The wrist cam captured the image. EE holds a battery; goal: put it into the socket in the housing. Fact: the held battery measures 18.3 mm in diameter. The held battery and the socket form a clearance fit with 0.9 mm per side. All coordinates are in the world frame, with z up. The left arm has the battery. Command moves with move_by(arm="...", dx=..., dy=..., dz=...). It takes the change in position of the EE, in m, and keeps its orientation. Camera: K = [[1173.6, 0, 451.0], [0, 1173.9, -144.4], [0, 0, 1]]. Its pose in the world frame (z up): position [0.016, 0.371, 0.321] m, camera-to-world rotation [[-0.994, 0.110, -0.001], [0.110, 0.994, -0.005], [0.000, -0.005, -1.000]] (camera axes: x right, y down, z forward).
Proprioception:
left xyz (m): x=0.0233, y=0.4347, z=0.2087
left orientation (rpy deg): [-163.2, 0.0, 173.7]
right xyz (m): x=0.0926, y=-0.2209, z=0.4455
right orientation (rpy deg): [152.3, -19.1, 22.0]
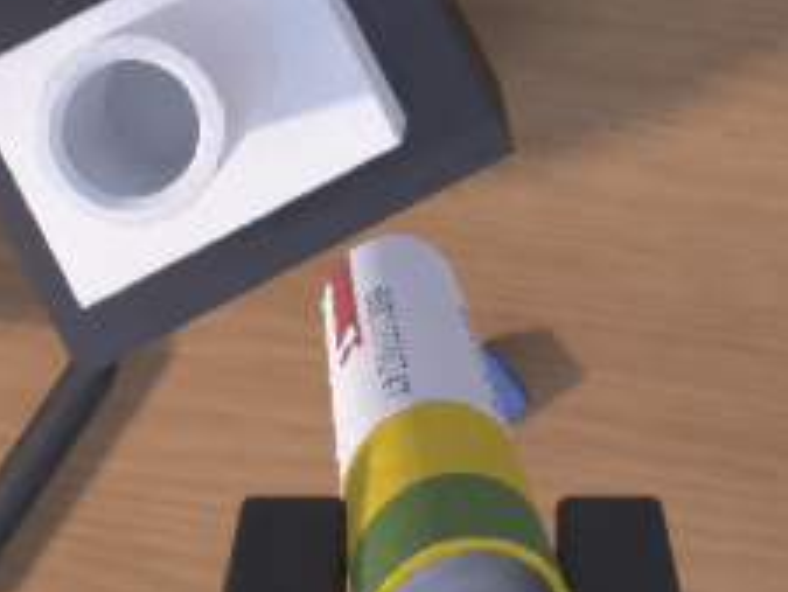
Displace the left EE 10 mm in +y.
move_by(arm="left", dx=0.0000, dy=0.0100, dz=0.0000)
